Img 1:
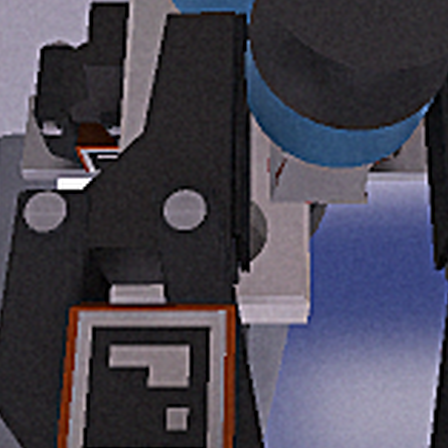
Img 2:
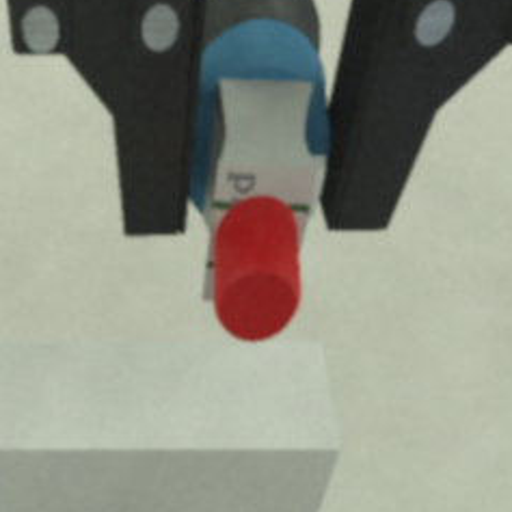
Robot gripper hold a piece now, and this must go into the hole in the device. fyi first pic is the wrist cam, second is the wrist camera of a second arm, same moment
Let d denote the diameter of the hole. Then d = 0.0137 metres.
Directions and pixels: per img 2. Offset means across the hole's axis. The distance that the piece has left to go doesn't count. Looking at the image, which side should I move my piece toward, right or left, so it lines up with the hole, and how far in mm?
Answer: Left, 11.9 mm
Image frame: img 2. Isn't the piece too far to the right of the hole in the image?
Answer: Yes
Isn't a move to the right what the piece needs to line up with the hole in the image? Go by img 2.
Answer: No
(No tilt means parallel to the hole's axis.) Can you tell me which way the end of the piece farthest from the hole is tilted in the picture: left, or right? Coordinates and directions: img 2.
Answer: Right
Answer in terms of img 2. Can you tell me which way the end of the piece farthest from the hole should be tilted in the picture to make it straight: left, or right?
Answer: Left
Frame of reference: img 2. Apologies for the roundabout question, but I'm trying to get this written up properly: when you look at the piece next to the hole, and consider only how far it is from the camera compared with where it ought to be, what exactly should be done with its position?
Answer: Move it closer to the camera
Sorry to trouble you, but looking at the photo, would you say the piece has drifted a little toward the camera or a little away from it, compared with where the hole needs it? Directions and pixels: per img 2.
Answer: away
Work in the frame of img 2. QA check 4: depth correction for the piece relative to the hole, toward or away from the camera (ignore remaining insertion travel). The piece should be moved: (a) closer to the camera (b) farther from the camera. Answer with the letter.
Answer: a
